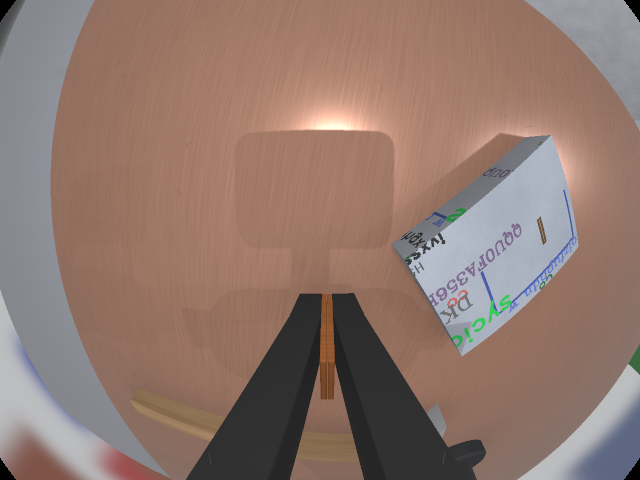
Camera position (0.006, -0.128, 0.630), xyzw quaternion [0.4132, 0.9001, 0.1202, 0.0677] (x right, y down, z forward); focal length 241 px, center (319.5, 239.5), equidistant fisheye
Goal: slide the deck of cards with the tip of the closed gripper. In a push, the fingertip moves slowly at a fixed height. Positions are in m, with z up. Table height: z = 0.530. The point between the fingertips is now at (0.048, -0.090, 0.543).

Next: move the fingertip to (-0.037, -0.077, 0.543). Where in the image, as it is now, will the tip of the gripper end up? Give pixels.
(483, 185)

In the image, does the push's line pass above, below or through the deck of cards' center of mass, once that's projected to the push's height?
Above it

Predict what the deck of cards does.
It slides, and turns clockwise by about 40° (seen from above).

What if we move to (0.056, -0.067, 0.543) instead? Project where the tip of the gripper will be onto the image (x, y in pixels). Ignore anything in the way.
(353, 348)

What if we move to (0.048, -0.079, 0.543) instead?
(345, 325)
